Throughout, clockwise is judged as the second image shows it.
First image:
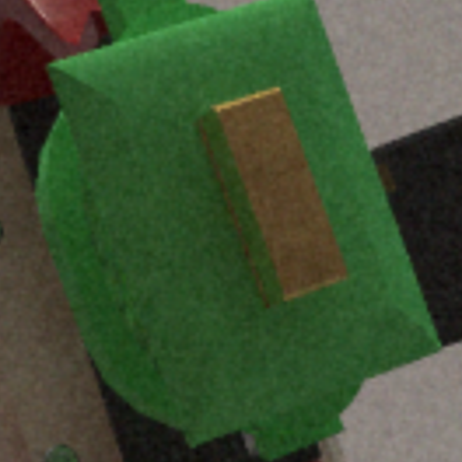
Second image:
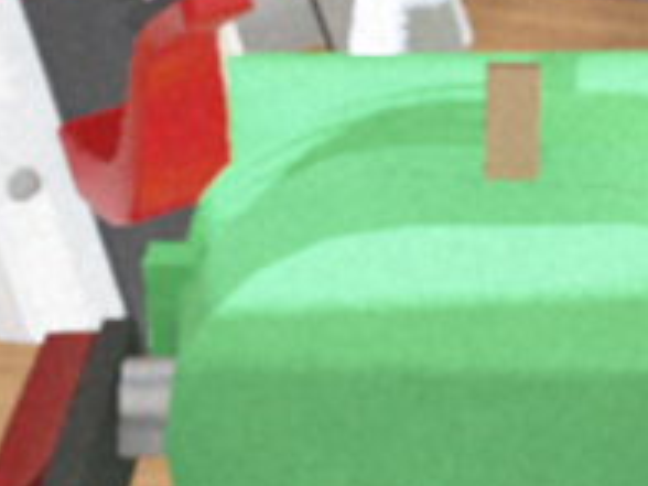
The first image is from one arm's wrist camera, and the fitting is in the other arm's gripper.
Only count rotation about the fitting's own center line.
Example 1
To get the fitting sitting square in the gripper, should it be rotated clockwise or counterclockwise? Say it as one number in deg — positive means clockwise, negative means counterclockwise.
-3
